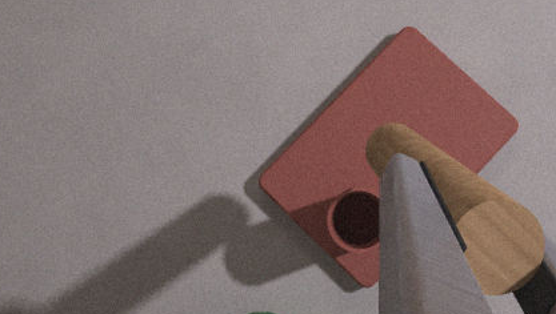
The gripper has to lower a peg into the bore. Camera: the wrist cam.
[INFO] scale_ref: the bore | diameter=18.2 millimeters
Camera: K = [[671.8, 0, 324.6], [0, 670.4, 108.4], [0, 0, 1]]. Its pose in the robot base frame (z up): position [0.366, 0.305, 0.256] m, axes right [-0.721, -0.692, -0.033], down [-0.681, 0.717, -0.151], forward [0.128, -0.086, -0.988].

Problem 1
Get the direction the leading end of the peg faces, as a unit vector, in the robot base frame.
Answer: [0.28, -0.11, -0.95]

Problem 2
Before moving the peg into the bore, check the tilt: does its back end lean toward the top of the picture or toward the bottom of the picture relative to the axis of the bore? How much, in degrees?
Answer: down, 16°

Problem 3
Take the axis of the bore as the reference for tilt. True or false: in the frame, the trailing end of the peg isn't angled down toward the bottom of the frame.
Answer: False

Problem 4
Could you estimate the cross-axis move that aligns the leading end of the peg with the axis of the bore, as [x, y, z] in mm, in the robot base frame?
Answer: [-7.3, 21.0, 0.0]

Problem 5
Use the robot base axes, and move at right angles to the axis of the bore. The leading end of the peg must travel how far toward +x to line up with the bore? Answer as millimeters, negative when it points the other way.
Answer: -7

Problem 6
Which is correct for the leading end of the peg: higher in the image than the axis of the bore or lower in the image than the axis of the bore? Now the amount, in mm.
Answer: higher, 20 mm

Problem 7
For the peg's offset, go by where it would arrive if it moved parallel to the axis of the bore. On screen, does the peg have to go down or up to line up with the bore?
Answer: Down

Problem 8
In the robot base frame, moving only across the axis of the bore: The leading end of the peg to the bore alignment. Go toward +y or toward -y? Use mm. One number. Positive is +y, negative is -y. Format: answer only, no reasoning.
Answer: 21

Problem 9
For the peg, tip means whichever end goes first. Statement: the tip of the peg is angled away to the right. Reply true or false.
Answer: false

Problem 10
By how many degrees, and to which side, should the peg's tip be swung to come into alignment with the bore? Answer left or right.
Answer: 7 degrees, right
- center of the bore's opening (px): [359, 219]
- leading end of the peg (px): [392, 150]
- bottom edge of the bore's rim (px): [359, 249]
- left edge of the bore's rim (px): [331, 219]
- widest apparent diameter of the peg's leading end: 55 px
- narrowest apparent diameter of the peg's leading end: 53 px
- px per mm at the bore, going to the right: 3.2
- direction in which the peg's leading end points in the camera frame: [-0.09, -0.12, 0.99]

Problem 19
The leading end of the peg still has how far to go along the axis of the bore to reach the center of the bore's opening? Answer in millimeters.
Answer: Unclear from nearly end-on: about 5 to 27 mm. A look from the side would settle it.
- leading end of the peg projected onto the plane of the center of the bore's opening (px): [388, 155]
